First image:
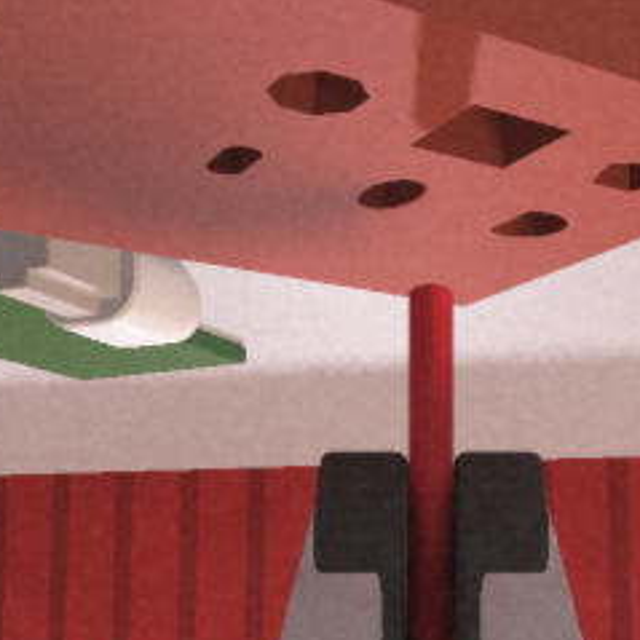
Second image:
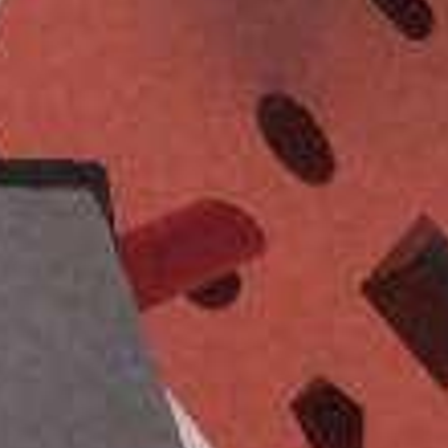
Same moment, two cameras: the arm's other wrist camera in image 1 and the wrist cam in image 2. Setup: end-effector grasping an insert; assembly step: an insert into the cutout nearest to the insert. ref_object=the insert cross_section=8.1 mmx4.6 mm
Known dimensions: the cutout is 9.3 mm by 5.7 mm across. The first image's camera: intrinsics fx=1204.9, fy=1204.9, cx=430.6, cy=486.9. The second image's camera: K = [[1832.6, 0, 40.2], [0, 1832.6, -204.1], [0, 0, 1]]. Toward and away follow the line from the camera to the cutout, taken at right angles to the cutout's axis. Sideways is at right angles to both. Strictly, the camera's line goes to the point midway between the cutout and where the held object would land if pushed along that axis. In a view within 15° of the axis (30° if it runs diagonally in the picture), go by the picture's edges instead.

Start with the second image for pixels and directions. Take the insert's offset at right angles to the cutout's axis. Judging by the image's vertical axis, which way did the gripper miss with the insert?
Down

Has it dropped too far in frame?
Yes

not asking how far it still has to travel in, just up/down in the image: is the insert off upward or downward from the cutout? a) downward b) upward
a

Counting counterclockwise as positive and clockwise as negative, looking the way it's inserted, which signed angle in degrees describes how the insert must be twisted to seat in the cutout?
-33°

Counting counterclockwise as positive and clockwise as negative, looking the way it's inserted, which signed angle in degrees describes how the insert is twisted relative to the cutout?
33°

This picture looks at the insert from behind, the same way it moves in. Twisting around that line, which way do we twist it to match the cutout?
Clockwise.
